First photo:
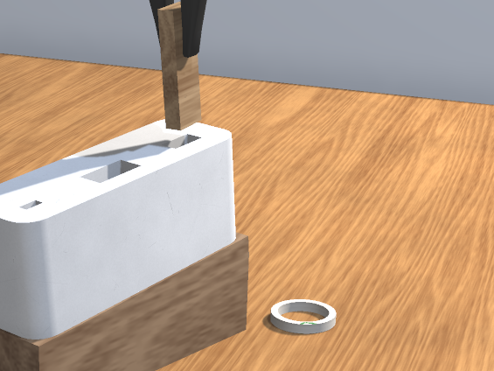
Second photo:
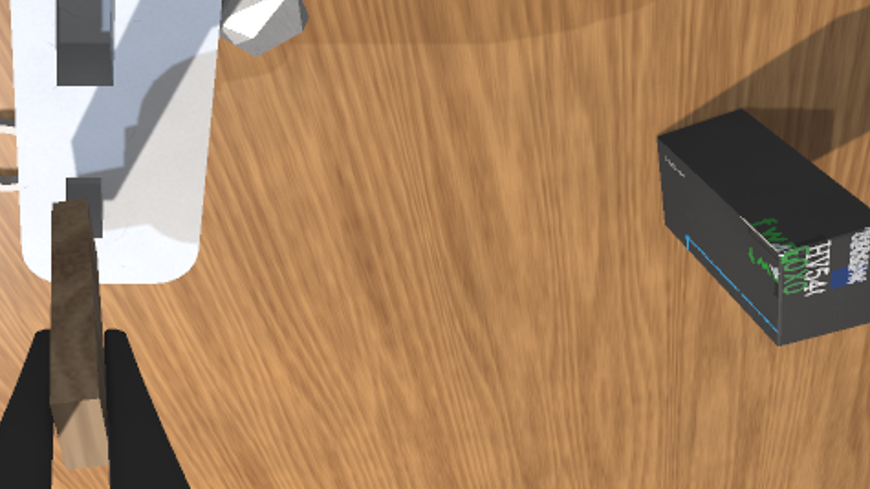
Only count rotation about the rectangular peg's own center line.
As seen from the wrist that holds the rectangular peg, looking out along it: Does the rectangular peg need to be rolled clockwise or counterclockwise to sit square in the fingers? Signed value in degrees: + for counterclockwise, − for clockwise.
-8
